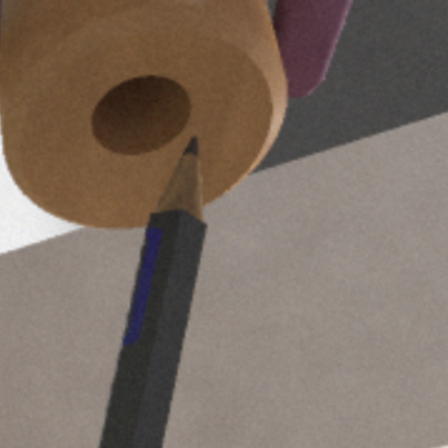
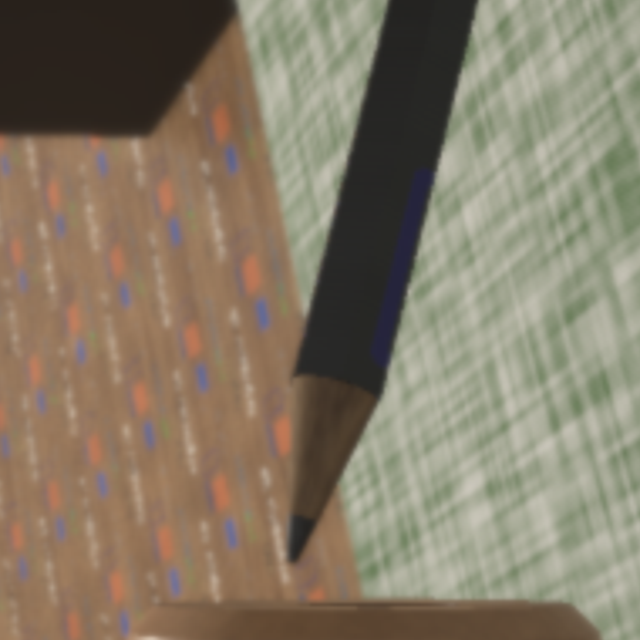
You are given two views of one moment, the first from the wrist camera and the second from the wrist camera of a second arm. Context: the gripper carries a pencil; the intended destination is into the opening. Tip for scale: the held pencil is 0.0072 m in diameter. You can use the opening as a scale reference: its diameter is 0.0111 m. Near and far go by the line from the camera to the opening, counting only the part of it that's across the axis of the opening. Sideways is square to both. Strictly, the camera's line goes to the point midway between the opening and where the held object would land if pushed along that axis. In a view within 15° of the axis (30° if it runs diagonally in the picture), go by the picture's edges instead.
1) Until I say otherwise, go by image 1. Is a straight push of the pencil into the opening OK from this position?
No. Tilt the pencil's tail end 18° to the right and 4° nearer to the camera, pivoting on its leading end. Shift the pencil 5 mm to the left and 3 mm nearer to the camera. Then slide it straight in.
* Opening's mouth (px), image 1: [140, 116]
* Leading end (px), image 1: [194, 138]
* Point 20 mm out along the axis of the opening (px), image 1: [165, 248]
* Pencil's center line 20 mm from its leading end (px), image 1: [163, 287]
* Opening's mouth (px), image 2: [380, 604]
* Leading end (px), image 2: [291, 563]
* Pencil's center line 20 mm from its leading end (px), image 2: [360, 289]
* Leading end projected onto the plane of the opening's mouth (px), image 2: [292, 604]
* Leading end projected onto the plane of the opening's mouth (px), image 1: [190, 121]
